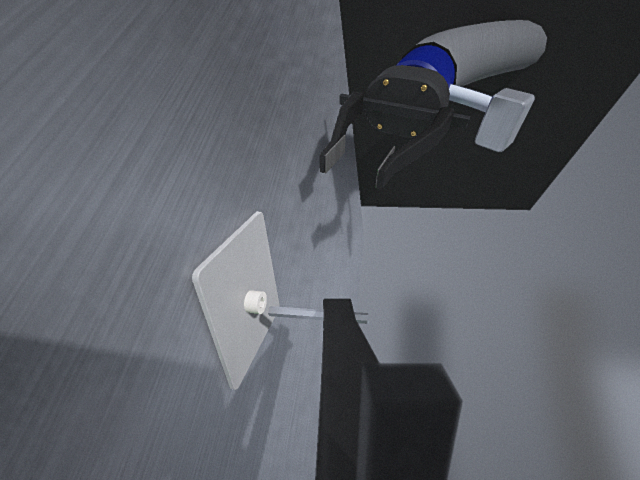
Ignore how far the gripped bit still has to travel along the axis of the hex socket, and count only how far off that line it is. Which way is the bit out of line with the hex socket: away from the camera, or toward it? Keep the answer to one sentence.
It is out of line away from the camera.

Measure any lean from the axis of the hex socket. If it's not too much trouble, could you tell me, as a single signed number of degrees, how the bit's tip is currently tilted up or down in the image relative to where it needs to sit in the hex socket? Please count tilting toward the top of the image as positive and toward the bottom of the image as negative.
-2.2°

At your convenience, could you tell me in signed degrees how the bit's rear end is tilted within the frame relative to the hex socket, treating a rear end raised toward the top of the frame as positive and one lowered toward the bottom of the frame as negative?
+2.2°

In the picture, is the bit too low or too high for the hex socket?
It's too low in the picture.

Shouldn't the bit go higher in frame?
Yes
